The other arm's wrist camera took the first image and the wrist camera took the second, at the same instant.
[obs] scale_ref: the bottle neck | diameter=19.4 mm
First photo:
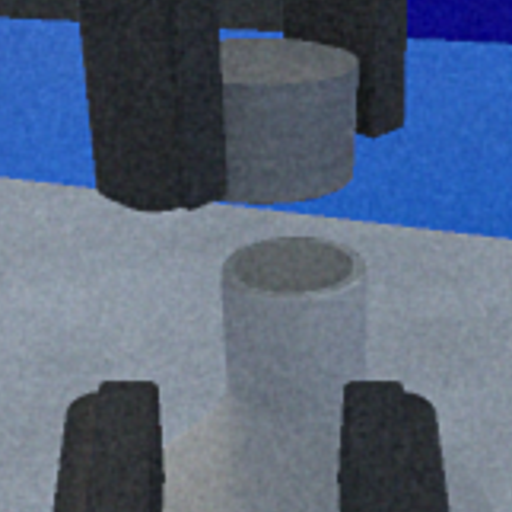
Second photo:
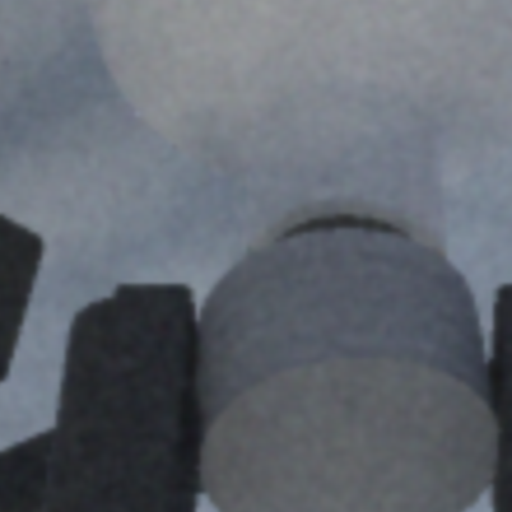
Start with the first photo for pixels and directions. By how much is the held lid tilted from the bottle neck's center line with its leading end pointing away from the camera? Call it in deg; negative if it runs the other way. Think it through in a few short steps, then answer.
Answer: If it were straight, the held lid would be seen about 68° from end-on
It's seen about 72° from end-on
Its tail end leans 72 - 68 = 4° away from the camera, so its leading end points toward the camera
So: -4
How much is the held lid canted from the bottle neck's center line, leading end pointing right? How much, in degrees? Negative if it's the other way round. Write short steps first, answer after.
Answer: Leading end at (258,173)
10 mm back along its center line: (259,97)
If it were straight, that would be at (255,98)
The difference has a component of 4.1 px right
At about 7.92 px/mm, that's 4.1 / 7.92 = 0.5 mm
Its tail end leans asin(0.5 / 10) = 3° that way, so its leading end points left
So: -3
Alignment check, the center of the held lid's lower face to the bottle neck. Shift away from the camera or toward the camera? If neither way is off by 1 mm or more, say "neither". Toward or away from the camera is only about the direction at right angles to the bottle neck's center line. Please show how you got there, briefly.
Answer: The first photo: leading end at (258,173), bottle neck at (293,265)
The second photo: leading end at (336,329), bottle neck at (345,276)
Let g be the gap along the axis, d the offset away from the first photo's camera, and s the offset to the right in the first photo
s ≈ -4.1 mm
In the first photo it looks 12.0 mm out along the axis: 0.9 g + 0.43 d + 0.01 s = 12.0
In the second photo it looks 4.7 mm out along the axis: 0.71 g - 0.52 d + 0.48 s = 4.7
Solving: g = 11.8 mm, d = 3.3 mm
So: toward
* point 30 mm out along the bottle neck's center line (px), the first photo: (285,40)
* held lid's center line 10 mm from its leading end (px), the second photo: (346,416)
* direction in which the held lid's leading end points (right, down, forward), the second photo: [-0.08, -0.68, 0.73]
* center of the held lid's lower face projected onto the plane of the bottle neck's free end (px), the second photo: (337,236)
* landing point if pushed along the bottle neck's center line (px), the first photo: (262,256)
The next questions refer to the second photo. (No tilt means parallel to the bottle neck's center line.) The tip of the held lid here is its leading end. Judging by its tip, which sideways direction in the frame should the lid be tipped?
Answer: Right
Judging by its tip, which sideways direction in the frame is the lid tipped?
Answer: Left
